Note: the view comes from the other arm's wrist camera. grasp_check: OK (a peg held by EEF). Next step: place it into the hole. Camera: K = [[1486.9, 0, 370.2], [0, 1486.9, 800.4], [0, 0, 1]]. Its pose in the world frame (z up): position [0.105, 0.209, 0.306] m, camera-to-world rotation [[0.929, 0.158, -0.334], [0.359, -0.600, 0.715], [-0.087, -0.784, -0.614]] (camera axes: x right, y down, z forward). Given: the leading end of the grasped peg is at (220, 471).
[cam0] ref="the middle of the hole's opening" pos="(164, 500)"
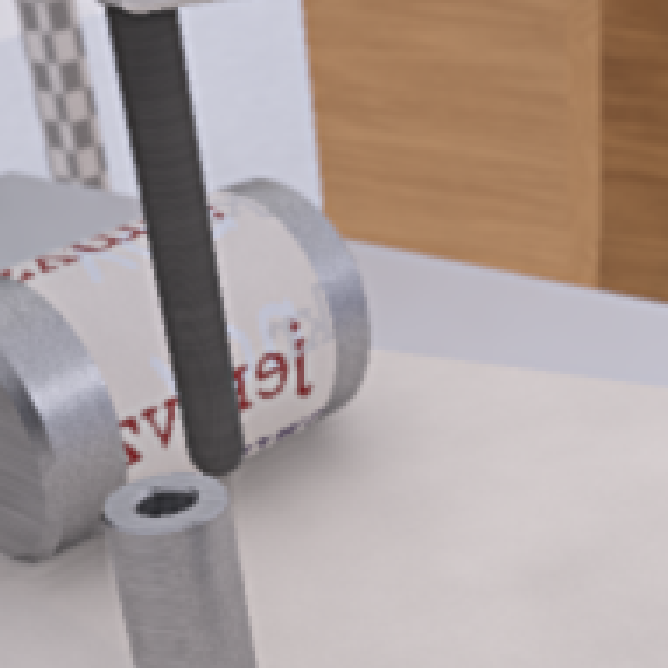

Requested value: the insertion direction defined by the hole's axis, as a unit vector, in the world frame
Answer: [0.00, 0.00, -1.00]
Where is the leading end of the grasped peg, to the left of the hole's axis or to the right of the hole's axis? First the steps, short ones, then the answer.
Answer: Lower end at (220, 471), hole at (164, 500)
Gap along the axis ≈ 5.3 mm
Pushed straight in, it lands at (227, 514)
Its miss has a component of 59.1 px to the right
Scale that way ≈ 8.74 px/mm
Offset = 59.1 / 8.74 = 6.8 mm
=> Right
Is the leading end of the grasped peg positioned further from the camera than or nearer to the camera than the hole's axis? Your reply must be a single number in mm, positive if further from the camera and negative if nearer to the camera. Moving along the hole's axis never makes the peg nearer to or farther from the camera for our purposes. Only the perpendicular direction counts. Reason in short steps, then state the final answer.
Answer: Lower end at (220, 471), hole at (164, 500)
Gap along the axis ≈ 5.3 mm
Pushed straight in, it lands at (227, 514)
Its miss has a component of 24.0 px nearer to the camera
Scale that way ≈ 3.9 px/mm
Offset = 24.0 / 3.9 = 6.2 mm
=> -6.2
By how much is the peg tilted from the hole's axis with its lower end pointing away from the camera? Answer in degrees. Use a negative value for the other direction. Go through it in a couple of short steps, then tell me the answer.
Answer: If it were straight, the peg would be seen about 65° from end-on
It's seen about 57° from end-on
Its back end leans 65 - 57 = 8° nearer to the camera, so its lower end points further from the camera
=> 8
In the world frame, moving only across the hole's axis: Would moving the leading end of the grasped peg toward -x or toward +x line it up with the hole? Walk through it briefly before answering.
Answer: Move to the right ≈ -6.8 mm, along [0.86, 0.51, 0.00]
Move further from the camera ≈ 6.2 mm, along [-0.51, 0.86, 0.00]
x: -6.8 × 0.86 + 6.2 × -0.51 = -9.0 mm
=> -x
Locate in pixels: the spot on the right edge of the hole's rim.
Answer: (194, 495)
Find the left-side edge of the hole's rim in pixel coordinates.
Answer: (134, 505)
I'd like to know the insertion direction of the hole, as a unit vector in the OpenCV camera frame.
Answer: [0.09, 0.78, 0.61]
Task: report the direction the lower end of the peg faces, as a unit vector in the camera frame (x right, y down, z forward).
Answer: [0.07, 0.69, 0.72]
